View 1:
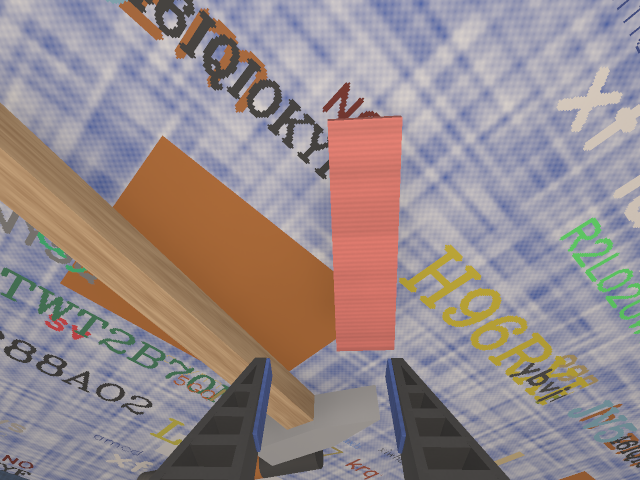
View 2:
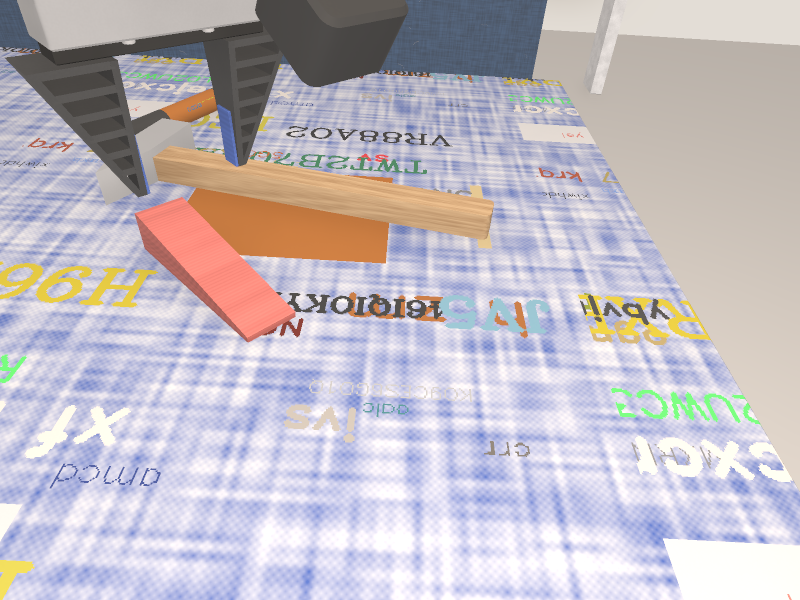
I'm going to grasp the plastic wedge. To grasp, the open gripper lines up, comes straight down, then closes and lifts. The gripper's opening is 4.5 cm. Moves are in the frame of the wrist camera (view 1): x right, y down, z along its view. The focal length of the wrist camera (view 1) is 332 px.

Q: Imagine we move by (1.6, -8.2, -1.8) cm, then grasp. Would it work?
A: No.
